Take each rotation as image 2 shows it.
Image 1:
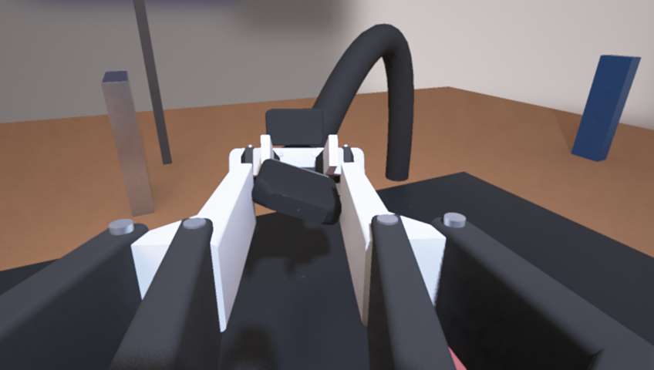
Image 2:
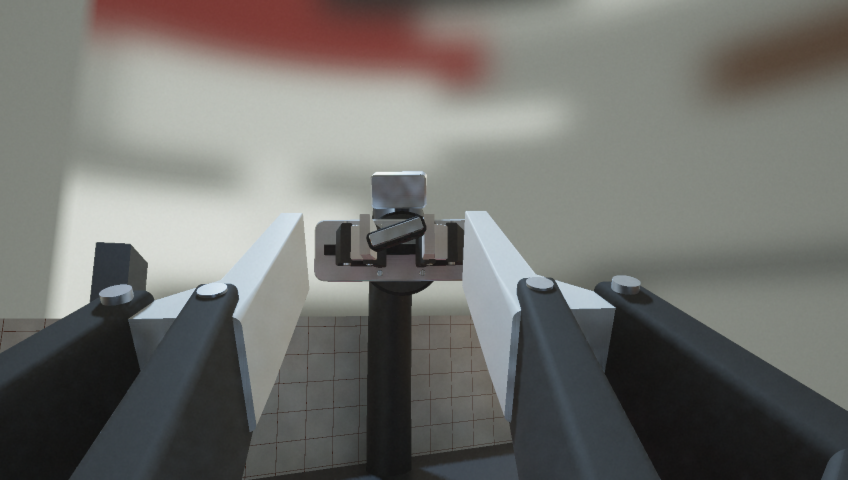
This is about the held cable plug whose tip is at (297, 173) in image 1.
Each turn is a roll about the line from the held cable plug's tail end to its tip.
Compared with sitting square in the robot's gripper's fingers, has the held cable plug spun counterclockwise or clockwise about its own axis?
counterclockwise
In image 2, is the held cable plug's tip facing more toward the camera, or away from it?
toward
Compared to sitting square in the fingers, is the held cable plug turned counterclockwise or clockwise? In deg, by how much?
19.2° counterclockwise
